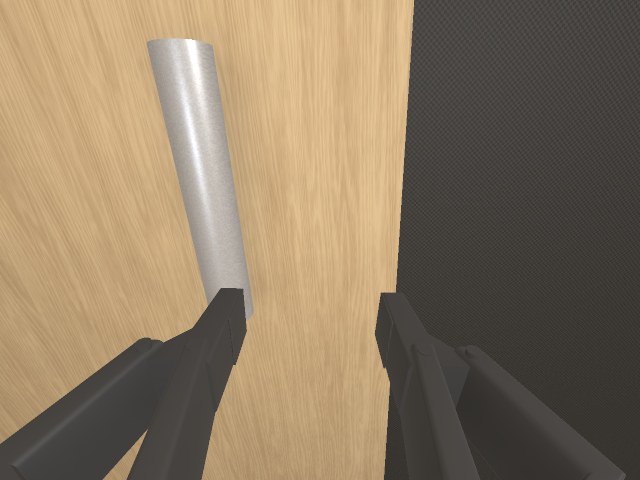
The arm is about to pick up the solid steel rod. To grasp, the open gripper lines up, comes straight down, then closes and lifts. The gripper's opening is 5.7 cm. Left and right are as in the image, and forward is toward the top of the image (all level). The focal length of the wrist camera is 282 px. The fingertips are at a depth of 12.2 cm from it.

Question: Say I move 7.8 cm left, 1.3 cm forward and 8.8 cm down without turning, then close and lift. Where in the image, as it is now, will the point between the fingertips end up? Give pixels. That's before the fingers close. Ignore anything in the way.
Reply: (201, 216)

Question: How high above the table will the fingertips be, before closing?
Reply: 4.3 cm

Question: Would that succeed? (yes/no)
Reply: no
